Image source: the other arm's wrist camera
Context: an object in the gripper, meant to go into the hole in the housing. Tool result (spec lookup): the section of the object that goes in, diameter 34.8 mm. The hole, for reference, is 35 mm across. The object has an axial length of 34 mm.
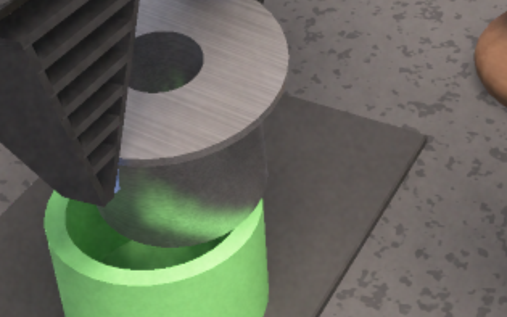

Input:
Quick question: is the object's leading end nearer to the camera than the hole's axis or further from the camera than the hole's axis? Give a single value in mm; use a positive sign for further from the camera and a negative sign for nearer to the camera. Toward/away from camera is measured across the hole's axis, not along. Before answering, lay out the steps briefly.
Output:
Leading end at (181, 178), hole at (155, 206)
Gap along the axis ≈ 2.6 mm
Pushed straight in, it lands at (182, 187)
Its miss has a component of 14.7 px further from the camera
Scale that way ≈ 3.35 px/mm
Offset = 14.7 / 3.35 = 4.4 mm
Final answer: 4.4
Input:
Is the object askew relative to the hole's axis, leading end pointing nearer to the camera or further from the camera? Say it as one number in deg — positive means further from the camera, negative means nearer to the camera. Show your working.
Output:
Leading end at (181, 178)
30 mm back along its center line: (162, 76)
If it were straight, that would be at (167, 61)
The difference has a component of 12.8 px nearer to the camera
At about 3.23 px/mm, that's 12.8 / 3.23 = 4.0 mm
Its rear end leans asin(4.0 / 30) = 8° that way, so its leading end points further from the camera
Final answer: 8
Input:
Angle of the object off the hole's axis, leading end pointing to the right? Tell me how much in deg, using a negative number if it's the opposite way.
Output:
2
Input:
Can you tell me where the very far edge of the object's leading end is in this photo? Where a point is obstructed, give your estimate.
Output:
(172, 117)
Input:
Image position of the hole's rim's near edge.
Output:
(163, 268)
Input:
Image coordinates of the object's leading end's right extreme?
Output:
(266, 163)
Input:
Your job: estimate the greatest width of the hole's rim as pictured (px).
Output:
180 px
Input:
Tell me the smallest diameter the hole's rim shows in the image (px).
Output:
119 px
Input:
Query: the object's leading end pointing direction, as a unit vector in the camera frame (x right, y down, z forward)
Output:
[-0.06, 0.68, 0.73]
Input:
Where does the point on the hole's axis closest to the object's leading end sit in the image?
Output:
(154, 197)
